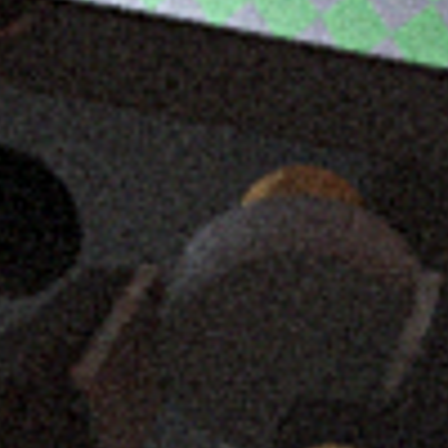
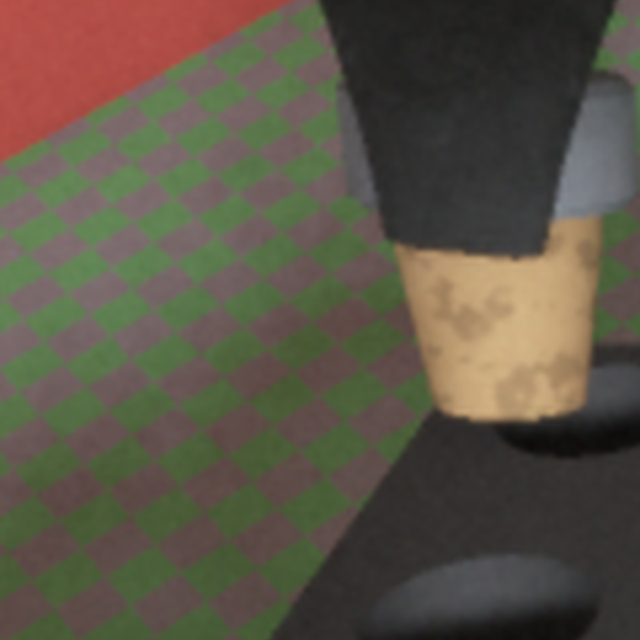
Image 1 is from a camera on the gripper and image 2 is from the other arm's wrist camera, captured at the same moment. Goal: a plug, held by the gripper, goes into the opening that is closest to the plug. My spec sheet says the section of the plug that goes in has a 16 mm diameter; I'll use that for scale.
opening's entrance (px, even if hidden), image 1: [313, 281]
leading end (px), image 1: [303, 224]
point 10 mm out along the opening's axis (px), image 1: [288, 322]
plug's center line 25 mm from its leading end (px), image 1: [297, 359]
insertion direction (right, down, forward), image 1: [0.07, -0.38, 0.92]
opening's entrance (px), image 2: [594, 409]
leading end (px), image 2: [510, 400]
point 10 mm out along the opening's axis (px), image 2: [572, 296]
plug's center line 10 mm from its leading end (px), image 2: [501, 277]
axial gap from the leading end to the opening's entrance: 1.6 mm
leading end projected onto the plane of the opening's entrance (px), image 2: [514, 417]
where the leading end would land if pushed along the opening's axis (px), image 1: [307, 218]
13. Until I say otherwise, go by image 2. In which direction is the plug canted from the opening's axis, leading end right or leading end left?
left
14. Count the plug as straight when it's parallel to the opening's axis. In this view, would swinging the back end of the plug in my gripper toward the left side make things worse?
No
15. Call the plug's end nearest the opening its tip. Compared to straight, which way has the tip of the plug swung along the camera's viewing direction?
Toward the camera
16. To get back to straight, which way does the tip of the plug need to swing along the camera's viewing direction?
Away from the camera
